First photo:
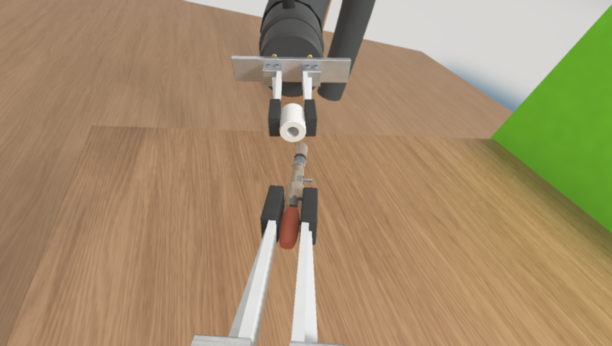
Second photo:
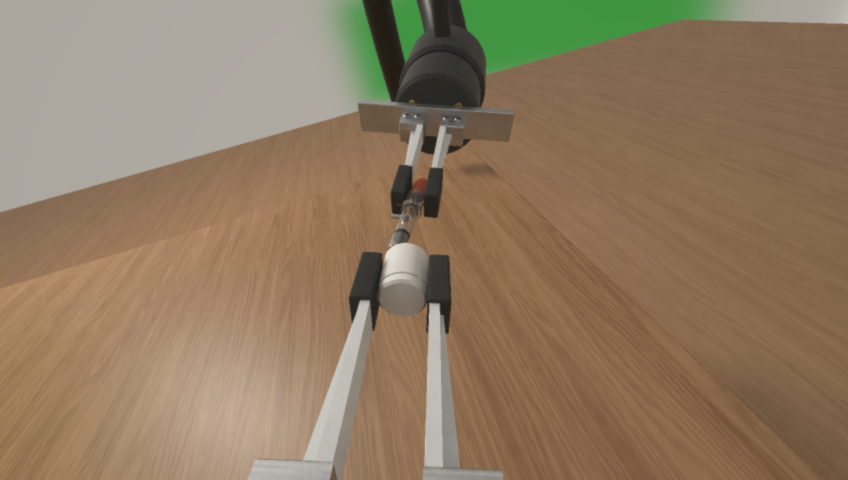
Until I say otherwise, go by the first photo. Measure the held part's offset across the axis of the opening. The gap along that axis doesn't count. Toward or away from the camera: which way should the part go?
Toward the camera

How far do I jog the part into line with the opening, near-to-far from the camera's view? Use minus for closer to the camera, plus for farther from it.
-4 mm

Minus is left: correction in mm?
-6 mm

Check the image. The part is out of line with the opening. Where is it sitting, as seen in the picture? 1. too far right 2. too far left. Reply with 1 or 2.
1

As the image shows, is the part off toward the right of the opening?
Yes

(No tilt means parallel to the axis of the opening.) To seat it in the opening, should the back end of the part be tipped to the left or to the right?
right

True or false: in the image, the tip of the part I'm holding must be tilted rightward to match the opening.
False
